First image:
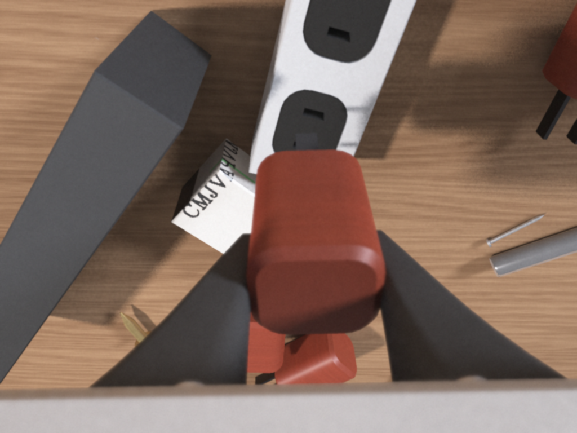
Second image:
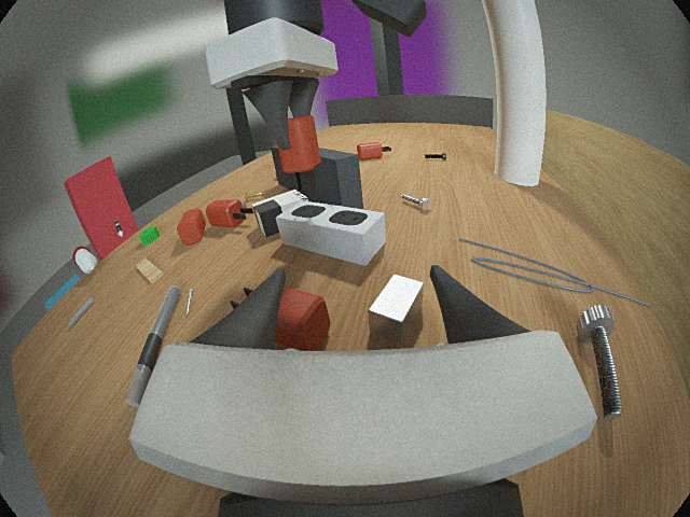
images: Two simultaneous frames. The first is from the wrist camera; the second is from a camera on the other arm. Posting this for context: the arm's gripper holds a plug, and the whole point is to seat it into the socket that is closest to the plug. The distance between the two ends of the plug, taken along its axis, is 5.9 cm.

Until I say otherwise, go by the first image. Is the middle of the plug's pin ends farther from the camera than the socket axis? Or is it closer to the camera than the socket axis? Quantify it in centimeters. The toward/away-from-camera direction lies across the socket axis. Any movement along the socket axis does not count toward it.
0.2 cm closer
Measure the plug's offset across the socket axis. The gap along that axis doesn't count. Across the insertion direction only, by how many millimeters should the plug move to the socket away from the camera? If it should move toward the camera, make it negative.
+2 mm
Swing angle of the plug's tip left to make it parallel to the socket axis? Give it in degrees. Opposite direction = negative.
1
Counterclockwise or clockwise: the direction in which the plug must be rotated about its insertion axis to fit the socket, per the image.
clockwise
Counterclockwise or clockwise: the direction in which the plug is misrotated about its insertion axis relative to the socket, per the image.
counterclockwise
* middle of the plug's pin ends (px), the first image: (306, 153)
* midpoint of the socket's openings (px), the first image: (309, 131)
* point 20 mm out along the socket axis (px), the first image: (312, 161)
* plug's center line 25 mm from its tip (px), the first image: (309, 201)
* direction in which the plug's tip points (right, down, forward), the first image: [0.00, -0.61, 0.79]
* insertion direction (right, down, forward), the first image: [-0.01, -0.61, 0.79]
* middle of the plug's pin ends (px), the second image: (306, 190)
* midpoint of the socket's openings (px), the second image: (308, 210)
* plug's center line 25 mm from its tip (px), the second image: (301, 160)
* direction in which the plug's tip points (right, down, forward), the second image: [0.12, 0.82, 0.57]
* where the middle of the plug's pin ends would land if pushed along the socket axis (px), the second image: (310, 210)
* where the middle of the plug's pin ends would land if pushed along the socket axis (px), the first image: (304, 127)
